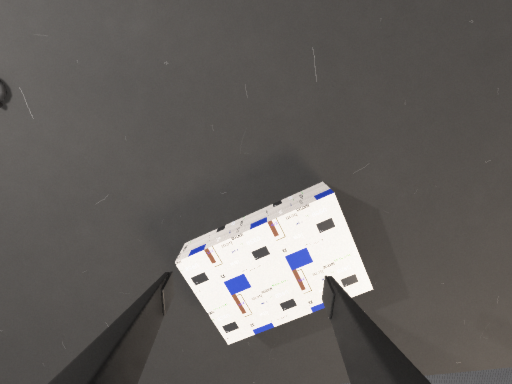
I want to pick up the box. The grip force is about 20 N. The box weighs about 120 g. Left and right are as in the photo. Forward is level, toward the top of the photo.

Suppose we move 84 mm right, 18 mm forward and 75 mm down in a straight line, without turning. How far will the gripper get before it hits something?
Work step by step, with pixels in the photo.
Path of the gripper's tip: [248, 285] to [353, 206]
Height above the table: 103 mm to 28 mm
After 105 mm, a finger hits the box at [295, 209].
Answer: About 105 mm
